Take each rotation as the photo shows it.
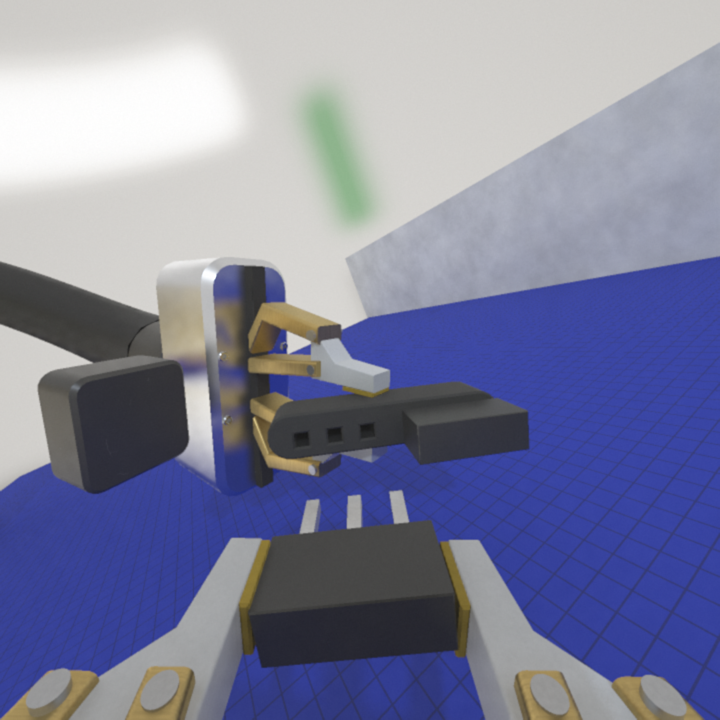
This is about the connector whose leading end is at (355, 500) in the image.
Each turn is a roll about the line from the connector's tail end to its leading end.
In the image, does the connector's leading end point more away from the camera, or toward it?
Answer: Away
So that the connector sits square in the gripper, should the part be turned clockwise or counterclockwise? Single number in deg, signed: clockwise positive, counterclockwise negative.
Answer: 7
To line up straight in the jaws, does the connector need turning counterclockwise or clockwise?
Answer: Clockwise
